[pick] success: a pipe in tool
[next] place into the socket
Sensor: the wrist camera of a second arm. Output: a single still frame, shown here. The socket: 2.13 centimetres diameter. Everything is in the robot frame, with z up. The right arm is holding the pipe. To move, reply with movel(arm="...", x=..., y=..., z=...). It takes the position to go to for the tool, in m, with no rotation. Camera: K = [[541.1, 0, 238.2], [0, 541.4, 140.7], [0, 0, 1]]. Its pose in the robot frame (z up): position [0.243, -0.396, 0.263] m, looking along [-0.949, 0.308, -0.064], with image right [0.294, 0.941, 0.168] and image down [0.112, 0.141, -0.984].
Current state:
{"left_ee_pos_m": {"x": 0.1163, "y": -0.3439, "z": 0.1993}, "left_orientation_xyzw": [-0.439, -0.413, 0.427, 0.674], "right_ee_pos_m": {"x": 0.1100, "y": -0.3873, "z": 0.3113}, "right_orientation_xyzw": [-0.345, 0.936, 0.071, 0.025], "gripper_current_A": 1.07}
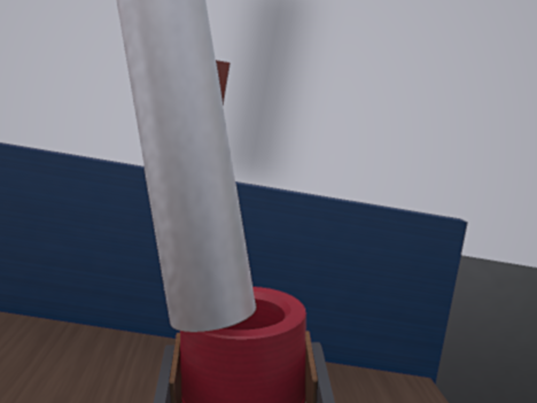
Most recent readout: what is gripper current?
1.07 A
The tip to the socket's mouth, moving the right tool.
movel(arm="right", x=0.1049, y=-0.3782, z=0.3108)
